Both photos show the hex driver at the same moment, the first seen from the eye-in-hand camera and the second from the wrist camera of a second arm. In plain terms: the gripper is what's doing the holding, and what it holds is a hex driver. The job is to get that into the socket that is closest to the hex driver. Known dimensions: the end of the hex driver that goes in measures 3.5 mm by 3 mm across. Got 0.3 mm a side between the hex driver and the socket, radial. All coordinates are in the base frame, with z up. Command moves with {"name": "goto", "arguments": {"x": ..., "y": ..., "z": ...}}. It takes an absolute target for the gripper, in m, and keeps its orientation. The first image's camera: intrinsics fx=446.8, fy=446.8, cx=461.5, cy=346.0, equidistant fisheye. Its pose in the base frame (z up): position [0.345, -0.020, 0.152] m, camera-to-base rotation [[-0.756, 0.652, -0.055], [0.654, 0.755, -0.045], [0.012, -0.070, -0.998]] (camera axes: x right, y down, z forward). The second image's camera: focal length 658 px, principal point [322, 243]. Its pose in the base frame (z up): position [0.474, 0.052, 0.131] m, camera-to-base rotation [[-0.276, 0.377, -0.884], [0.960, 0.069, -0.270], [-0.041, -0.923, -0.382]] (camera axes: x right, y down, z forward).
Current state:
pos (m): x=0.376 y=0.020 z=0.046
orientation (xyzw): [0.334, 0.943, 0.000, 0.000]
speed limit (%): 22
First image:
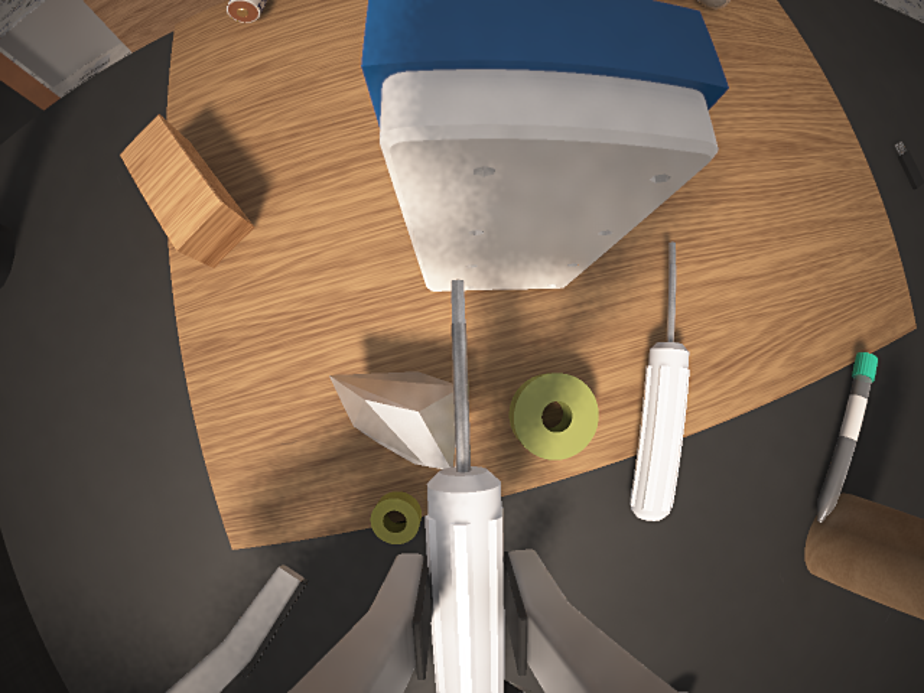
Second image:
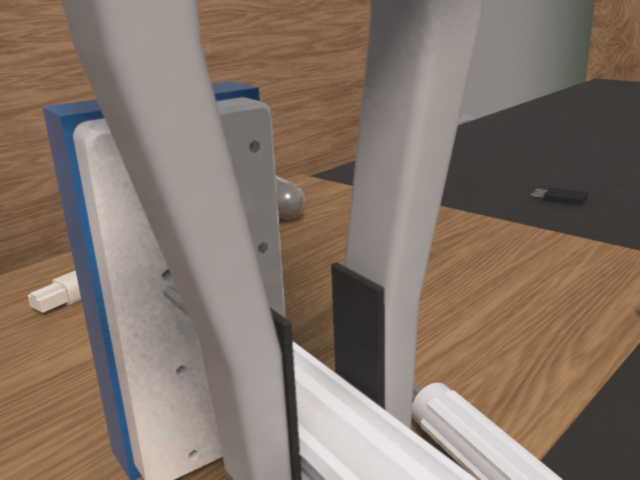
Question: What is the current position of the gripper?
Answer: x=0.376 y=0.020 z=0.046
